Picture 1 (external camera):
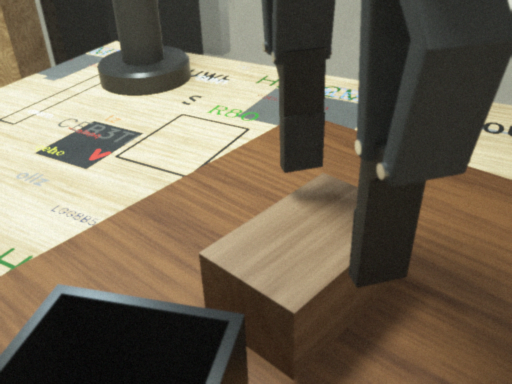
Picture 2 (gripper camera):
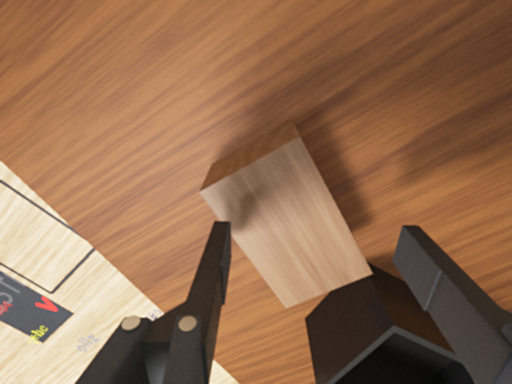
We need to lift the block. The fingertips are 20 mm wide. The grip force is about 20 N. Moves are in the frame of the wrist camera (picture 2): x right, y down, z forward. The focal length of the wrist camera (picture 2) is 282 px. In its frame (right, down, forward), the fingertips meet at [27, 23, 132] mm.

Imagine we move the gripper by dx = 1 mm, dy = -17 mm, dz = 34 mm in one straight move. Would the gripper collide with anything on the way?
Yes.
